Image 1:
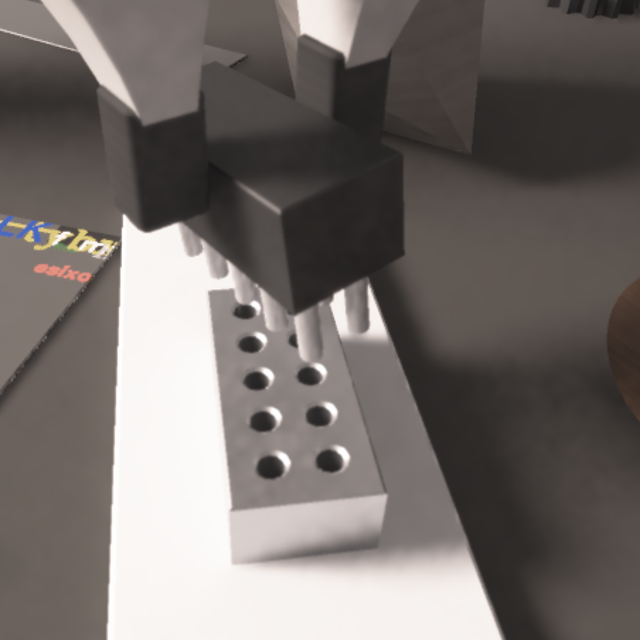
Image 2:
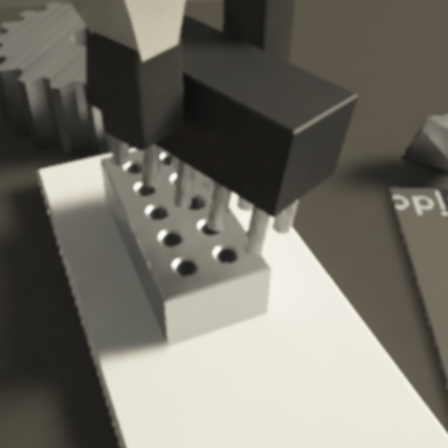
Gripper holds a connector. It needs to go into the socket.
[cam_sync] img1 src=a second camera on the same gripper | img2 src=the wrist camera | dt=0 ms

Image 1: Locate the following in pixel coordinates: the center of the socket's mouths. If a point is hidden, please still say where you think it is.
(283, 376)
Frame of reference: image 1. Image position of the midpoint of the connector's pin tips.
(269, 285)
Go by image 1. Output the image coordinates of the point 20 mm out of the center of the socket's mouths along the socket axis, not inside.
(286, 270)
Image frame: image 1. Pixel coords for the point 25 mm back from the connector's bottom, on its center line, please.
(244, 134)
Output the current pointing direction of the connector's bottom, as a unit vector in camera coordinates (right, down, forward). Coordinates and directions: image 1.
[0.13, 0.76, 0.64]
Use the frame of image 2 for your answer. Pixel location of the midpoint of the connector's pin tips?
(197, 193)
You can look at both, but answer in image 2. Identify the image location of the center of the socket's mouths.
(176, 207)
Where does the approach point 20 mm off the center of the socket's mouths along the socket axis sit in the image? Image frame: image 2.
(172, 123)
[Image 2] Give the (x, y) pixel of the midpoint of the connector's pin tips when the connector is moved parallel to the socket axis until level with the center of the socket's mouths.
(197, 234)
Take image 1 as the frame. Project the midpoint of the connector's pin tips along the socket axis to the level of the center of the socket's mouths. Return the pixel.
(268, 336)
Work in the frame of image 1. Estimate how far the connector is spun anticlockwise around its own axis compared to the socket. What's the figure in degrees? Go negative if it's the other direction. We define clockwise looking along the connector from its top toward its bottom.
27
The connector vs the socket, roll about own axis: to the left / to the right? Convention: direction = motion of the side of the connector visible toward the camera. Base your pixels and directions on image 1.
Right
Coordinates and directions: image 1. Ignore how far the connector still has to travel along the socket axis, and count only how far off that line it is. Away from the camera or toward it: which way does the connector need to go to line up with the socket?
toward
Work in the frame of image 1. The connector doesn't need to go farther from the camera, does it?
No, it doesn't.
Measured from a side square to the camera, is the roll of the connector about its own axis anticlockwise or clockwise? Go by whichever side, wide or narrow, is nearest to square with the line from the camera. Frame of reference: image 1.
Anticlockwise
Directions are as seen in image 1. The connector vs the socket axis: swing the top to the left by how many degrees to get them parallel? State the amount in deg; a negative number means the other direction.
-8
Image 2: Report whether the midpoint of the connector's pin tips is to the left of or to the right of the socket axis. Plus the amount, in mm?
Right, 4.0 mm
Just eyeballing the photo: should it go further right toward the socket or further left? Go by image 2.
It should go further left.
